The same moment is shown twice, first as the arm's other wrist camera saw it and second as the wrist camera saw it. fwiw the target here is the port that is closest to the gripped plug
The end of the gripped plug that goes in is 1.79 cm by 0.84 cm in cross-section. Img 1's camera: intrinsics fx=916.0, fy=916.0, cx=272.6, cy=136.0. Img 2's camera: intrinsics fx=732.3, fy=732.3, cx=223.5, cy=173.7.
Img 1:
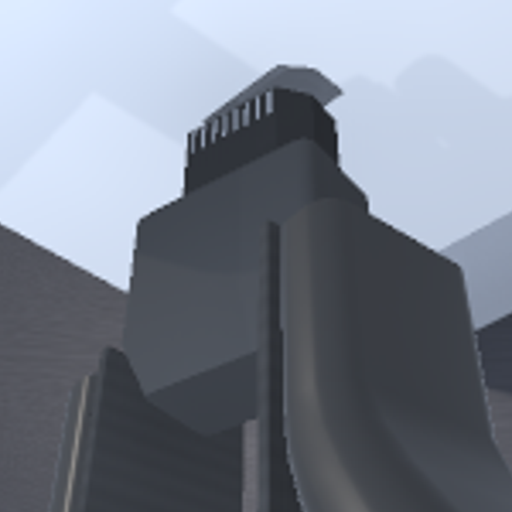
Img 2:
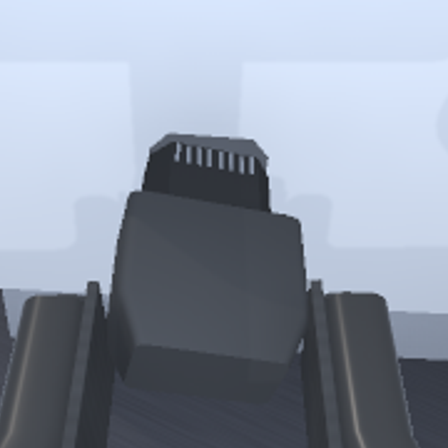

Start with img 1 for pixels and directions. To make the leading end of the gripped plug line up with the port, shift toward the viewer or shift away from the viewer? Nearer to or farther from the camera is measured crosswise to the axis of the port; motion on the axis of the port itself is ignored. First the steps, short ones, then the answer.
Img 1: tip at (252, 130), port at (264, 112)
Img 2: tip at (208, 168), port at (208, 157)
Let g be the gap along the axis, d the offset away from img 1's camera, and s the offset to the right in img 1
s ≈ -1.5 mm
In img 1 it looks 2.1 mm out along the axis: 0.68 g + 0.73 d + 0.01 s = 2.1
In img 2 it looks 0.0 mm across the axis (right is positive): -0.76 d + 0.65 s = 0.0
Solving: g = 4.5 mm, d = -1.3 mm
Answer: away
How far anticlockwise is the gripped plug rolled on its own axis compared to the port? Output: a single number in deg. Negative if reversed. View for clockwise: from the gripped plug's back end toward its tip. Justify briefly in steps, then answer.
Across its tip, its midline runs from (192, 161) to (316, 97)
Matched to the port, that would run from (200, 167) to (308, 90)
So it's rolled about 9° clockwise
Answer: -9
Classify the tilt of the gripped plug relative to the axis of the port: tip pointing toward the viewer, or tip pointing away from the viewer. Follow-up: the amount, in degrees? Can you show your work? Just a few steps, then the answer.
If it were straight, the gripped plug would be seen about 44° from end-on
It's seen about 44° from end-on
Its back end leans 44 - 44 = 0°
Answer: 0°
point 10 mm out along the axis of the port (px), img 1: (264, 172)
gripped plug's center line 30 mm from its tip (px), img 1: (248, 352)
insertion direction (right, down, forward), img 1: [0.00, -0.70, 0.71]
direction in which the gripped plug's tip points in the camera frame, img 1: [0.00, -0.70, 0.71]
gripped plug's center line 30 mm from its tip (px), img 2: (205, 346)
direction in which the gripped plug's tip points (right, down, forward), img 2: [0.00, -0.70, 0.71]
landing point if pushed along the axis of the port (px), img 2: (208, 148)
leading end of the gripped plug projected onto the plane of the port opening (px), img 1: (252, 104)
